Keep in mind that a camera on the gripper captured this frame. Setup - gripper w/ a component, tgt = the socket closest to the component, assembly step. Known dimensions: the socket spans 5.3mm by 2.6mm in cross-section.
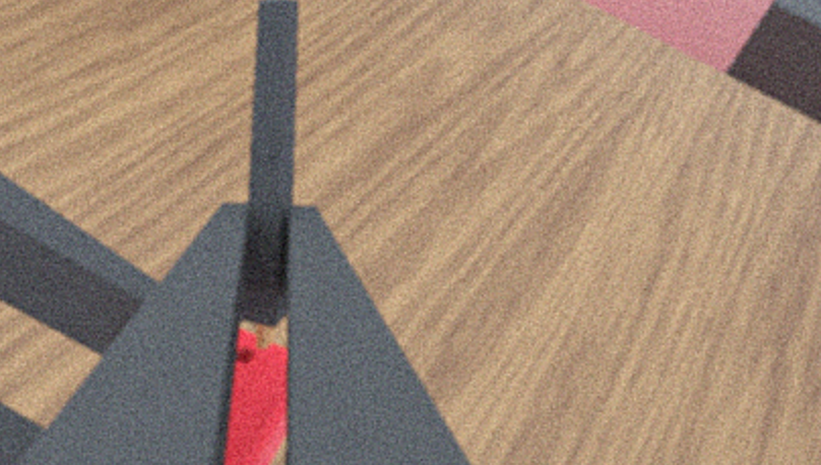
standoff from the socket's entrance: 3.0 mm
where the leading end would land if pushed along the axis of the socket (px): x=259, y=358

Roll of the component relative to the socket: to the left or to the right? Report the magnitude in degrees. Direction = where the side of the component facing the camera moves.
Hard to tell from this view: probably between 8.0° left and 24.0° right. A closer look or another angle would help.
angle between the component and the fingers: 90.0°

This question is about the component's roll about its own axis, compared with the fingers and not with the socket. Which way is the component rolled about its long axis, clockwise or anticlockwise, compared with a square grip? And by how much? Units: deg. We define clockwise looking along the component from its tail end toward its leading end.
Unclear from this view: somewhere between 44.0° clockwise and 12.0° clockwise. I'd look again from closer, or from another side.
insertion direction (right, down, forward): [-0.32, 0.89, 0.34]
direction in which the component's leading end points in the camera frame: [-0.05, 0.95, 0.32]

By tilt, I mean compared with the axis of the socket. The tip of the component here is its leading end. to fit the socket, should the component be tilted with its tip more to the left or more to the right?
left

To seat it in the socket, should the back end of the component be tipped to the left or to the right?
right
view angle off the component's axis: 62.4°
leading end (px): x=265, y=343
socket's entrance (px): x=245, y=354

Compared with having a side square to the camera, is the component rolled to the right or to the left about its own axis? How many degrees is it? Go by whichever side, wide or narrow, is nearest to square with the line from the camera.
Unclear from this view: somewhere between 42.0° left and 10.0° left. I'd look again from closer, or from another side.
